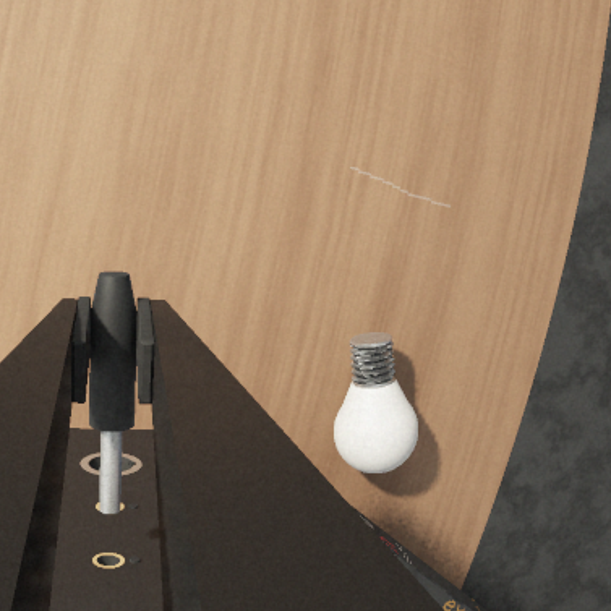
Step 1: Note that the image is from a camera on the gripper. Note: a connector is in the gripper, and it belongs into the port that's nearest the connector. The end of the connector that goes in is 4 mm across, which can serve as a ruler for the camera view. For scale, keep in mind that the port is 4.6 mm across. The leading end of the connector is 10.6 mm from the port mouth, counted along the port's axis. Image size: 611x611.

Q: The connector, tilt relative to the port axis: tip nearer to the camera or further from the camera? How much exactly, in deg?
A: 0 degrees

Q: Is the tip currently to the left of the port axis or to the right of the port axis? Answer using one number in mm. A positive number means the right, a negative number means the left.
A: 0.0

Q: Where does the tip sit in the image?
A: [109, 512]

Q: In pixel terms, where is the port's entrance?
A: [108, 560]

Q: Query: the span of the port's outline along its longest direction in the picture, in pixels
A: 24

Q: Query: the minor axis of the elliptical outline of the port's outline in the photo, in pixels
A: 11

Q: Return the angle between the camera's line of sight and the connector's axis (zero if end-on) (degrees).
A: 64

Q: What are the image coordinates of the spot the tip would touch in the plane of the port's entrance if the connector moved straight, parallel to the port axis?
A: [108, 560]
